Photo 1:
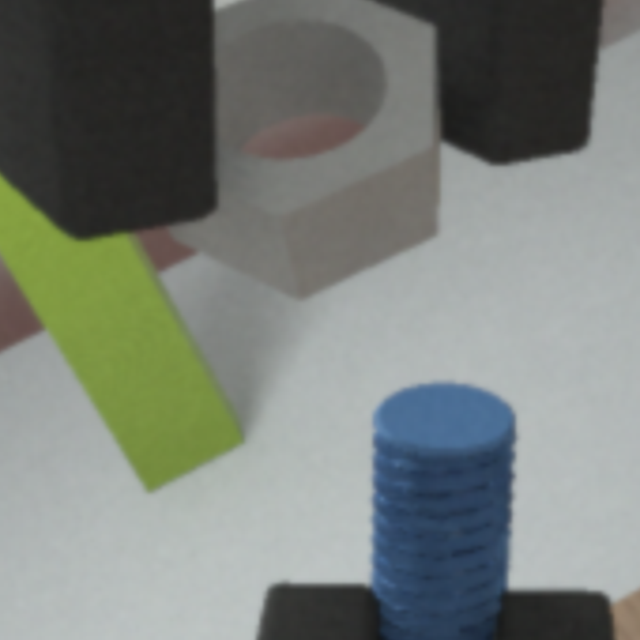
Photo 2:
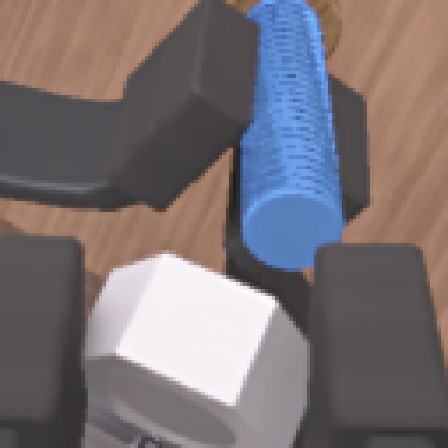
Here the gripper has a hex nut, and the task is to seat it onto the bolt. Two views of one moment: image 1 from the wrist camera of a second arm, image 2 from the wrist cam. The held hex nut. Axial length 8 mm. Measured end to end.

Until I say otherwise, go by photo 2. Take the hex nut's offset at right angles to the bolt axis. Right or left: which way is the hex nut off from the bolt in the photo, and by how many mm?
Left, 6.8 mm

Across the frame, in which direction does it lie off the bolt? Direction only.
left

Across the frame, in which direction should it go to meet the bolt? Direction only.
right

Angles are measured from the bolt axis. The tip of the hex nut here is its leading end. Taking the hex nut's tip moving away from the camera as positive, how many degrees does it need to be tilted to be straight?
25°

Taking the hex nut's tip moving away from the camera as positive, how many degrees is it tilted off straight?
-25°

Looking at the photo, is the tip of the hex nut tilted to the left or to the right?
To the right.

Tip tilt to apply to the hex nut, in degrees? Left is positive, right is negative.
+23°

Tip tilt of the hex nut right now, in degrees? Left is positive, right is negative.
-23°

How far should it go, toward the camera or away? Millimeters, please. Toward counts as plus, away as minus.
-5.6 mm

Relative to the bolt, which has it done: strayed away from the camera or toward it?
toward
